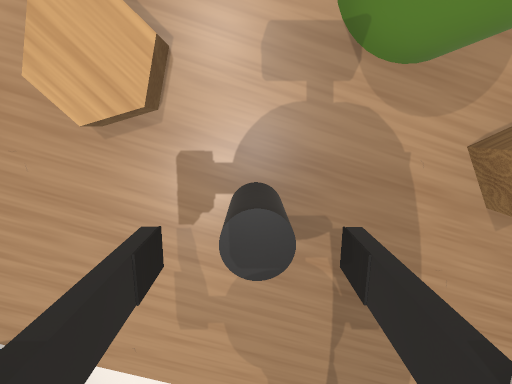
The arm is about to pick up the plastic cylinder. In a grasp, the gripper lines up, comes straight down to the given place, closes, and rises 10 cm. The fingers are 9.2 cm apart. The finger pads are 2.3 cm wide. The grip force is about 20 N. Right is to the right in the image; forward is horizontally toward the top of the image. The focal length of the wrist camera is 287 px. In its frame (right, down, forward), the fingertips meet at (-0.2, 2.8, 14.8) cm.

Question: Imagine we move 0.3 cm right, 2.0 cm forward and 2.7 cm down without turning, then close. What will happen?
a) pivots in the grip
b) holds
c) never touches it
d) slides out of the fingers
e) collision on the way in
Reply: b

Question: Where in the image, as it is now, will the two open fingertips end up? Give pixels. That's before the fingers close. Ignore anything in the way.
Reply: (179, 196) and (334, 197)

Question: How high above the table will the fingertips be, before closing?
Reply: 2.0 cm
